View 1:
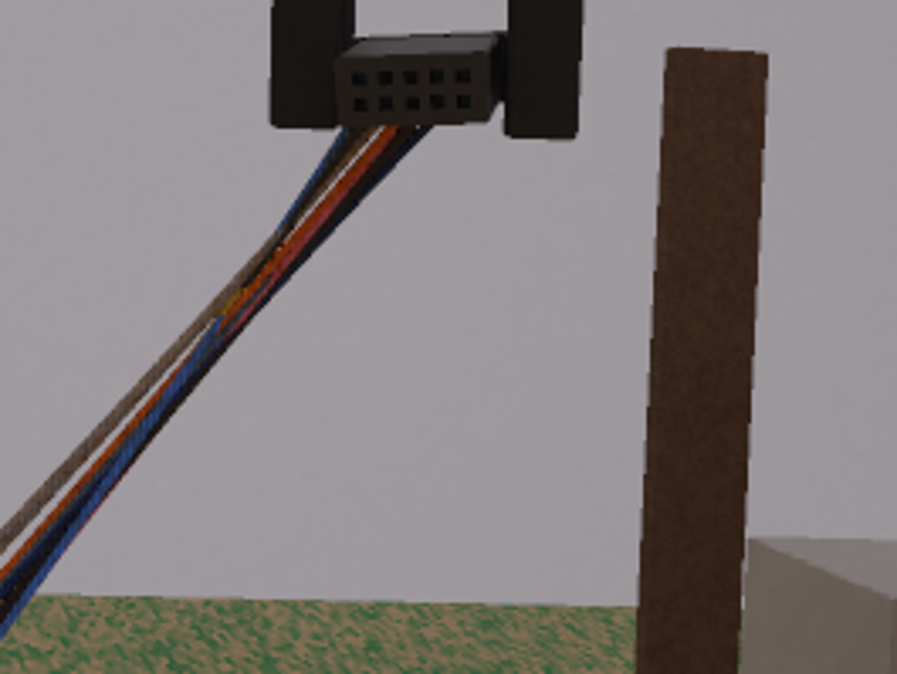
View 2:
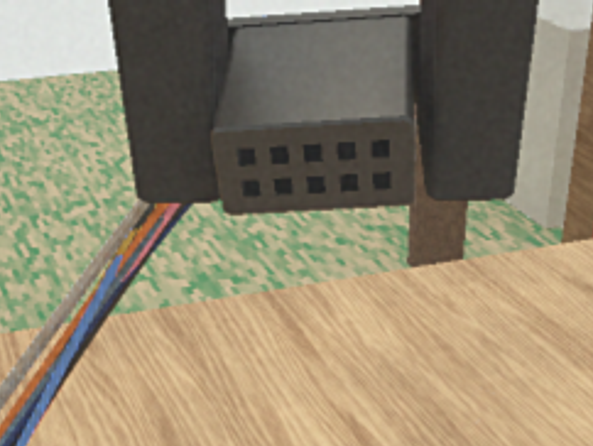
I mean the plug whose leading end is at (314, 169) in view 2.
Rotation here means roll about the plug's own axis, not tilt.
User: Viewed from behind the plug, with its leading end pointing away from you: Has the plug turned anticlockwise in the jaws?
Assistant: No
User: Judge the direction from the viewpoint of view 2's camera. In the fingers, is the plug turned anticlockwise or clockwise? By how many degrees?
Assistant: Anticlockwise, 5 degrees
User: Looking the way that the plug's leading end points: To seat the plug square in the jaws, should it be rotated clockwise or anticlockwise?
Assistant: Anticlockwise
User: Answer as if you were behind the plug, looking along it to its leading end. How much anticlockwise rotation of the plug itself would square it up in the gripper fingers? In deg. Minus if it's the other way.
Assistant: 5
